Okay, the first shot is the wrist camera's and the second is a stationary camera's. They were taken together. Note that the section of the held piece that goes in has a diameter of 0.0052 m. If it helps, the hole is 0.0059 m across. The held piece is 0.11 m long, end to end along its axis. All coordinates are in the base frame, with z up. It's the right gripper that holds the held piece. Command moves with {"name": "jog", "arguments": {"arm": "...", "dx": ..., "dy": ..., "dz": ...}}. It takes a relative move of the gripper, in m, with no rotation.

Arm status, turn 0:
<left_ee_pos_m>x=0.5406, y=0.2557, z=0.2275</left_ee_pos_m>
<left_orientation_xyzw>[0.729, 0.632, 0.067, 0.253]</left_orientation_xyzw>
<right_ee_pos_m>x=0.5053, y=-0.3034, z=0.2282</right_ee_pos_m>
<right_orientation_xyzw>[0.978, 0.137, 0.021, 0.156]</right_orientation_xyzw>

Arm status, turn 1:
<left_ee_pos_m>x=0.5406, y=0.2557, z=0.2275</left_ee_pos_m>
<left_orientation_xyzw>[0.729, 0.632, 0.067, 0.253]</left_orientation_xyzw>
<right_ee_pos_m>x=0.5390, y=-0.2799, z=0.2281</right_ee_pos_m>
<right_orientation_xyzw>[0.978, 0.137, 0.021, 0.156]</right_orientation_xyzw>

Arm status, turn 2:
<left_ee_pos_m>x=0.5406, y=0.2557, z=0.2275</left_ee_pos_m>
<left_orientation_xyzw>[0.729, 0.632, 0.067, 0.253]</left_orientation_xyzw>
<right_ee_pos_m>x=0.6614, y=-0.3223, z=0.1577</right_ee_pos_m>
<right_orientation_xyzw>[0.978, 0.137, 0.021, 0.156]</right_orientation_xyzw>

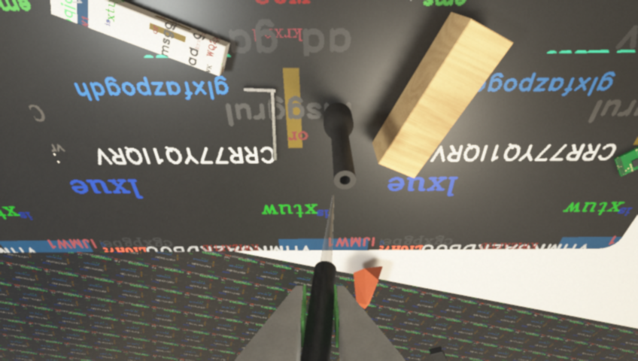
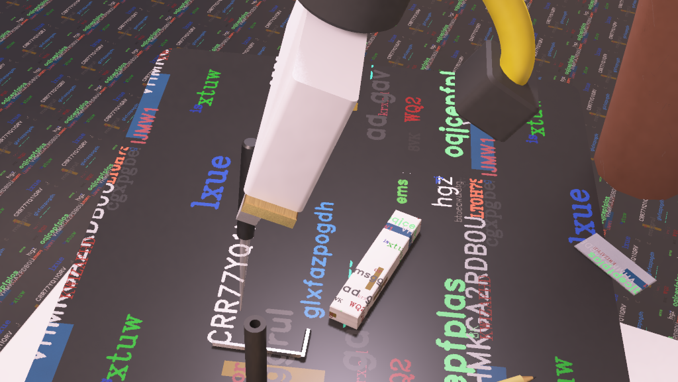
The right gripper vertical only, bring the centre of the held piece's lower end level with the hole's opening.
{"name": "jog", "arguments": {"arm": "right", "dx": 0.0000, "dy": 0.0000, "dz": -0.0022}}
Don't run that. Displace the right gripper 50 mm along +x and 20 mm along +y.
{"name": "jog", "arguments": {"arm": "right", "dx": 0.0500, "dy": 0.0200, "dz": 0.0000}}
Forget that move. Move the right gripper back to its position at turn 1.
{"name": "jog", "arguments": {"arm": "right", "dx": -0.1224, "dy": 0.0424, "dz": 0.0704}}
